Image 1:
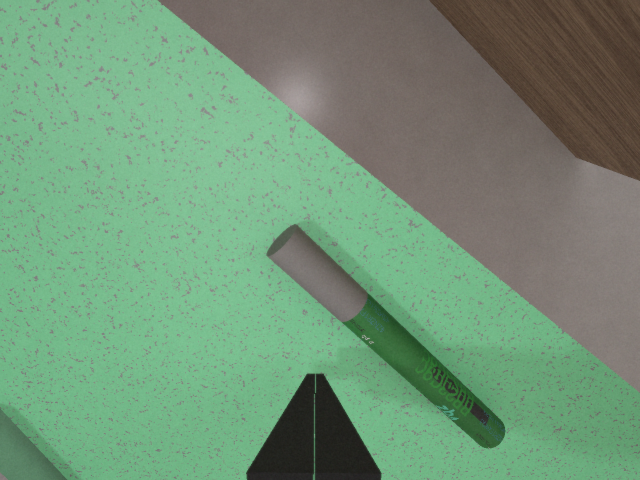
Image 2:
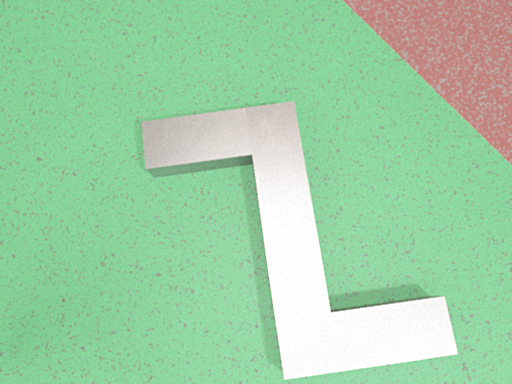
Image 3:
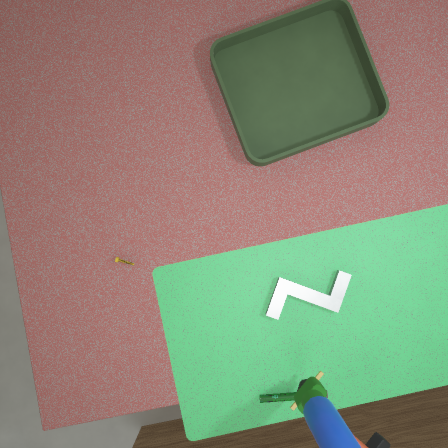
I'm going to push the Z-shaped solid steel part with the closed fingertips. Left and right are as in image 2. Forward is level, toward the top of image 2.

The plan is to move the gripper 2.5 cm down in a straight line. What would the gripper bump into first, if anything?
The table
